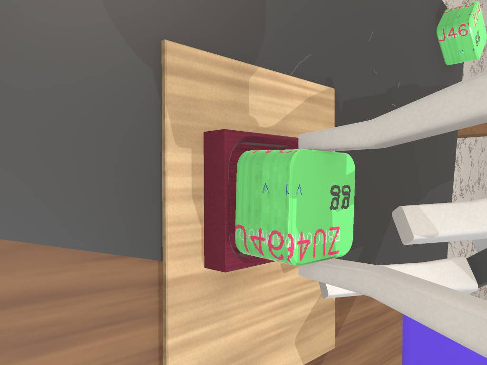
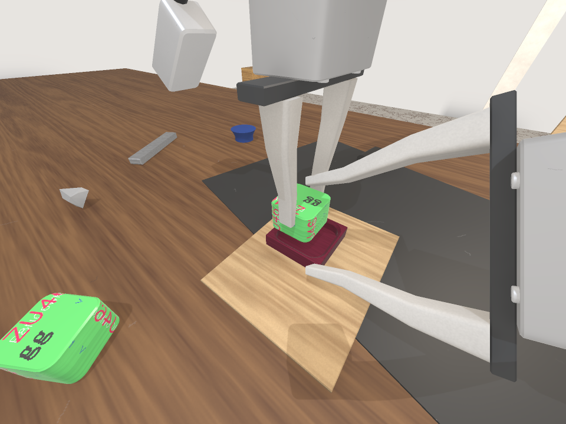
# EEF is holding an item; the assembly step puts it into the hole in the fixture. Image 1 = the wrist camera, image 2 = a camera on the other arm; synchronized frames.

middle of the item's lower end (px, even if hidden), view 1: [270, 201]
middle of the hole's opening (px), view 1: [272, 198]
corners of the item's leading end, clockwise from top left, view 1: [237, 152], [300, 156], [297, 242], [234, 252]
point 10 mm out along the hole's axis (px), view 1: [294, 199]
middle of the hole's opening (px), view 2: [307, 230]
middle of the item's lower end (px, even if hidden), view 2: [300, 222]
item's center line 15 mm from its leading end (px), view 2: [300, 207]
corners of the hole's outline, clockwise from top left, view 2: [271, 234], [299, 208], [342, 227], [317, 259]
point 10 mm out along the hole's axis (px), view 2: [309, 221]
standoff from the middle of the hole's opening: 0.0050 m
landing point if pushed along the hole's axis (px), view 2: [299, 227]
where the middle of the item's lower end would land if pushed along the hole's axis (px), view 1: [259, 200]
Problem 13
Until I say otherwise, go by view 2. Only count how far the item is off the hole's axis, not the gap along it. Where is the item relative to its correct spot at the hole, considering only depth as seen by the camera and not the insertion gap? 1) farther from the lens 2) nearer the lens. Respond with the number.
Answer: 1
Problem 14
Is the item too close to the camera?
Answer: No.
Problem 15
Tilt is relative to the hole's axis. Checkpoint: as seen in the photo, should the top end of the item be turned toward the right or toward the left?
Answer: right
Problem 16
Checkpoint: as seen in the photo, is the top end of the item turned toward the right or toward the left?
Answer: left
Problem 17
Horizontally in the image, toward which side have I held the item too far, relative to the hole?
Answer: The left.
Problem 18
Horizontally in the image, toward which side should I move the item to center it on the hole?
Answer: The right.
